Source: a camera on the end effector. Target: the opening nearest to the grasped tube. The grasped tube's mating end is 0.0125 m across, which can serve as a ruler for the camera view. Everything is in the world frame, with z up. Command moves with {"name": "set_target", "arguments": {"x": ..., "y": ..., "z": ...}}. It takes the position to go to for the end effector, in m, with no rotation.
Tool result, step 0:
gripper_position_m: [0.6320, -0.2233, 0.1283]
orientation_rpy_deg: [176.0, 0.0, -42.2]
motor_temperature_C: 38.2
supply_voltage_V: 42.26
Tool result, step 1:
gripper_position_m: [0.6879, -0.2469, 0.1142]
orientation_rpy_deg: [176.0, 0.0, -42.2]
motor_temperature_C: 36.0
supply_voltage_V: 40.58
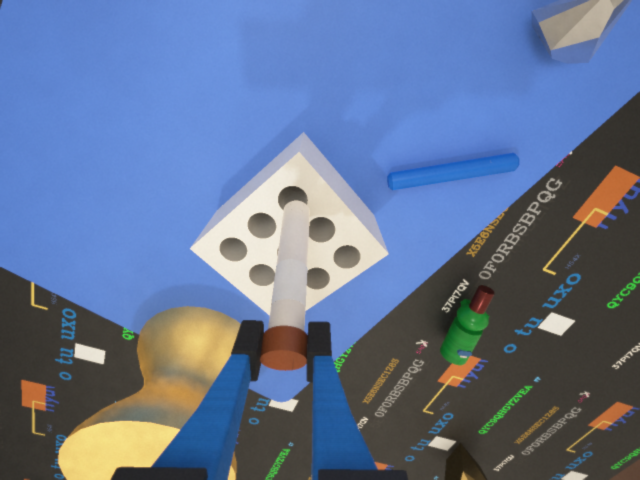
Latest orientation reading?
[176.0, 0.0, -42.2]
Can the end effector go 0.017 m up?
{"name": "set_target", "arguments": {"x": 0.6879, "y": -0.2469, "z": 0.1312}}
